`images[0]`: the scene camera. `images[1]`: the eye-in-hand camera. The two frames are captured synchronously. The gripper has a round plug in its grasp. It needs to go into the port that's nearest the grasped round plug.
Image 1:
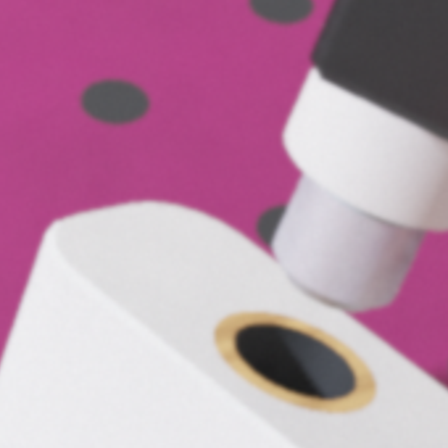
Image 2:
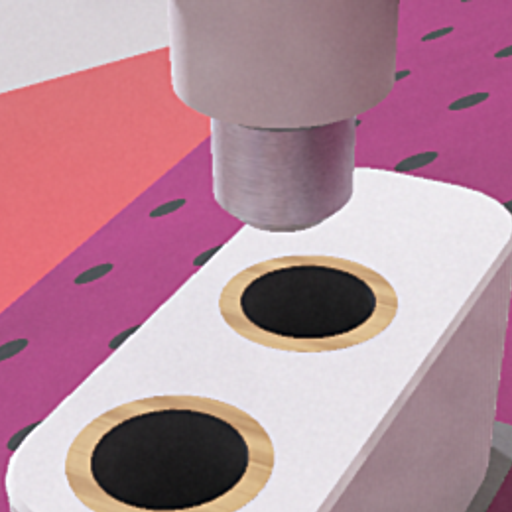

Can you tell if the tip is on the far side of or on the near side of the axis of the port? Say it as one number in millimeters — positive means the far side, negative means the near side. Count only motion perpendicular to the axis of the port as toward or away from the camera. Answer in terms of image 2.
0.0
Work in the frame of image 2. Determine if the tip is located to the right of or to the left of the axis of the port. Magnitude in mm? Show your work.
Tip at (283, 207), port at (308, 301)
Gap along the axis ≈ 11.2 mm
Pushed straight in, it lands at (283, 300)
Its miss has a component of 24.3 px left
Scale that way ≈ 9.32 px/mm
Offset = 24.3 / 9.32 = 2.6 mm
Answer: 2.6 mm left
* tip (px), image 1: (327, 284)
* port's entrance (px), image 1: (295, 361)
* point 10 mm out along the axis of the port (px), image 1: (328, 284)
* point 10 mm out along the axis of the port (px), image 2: (309, 218)
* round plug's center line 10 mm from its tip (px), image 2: (283, 116)
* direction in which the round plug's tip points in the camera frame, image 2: [0.03, 0.75, 0.66]
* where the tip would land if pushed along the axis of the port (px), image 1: (289, 370)
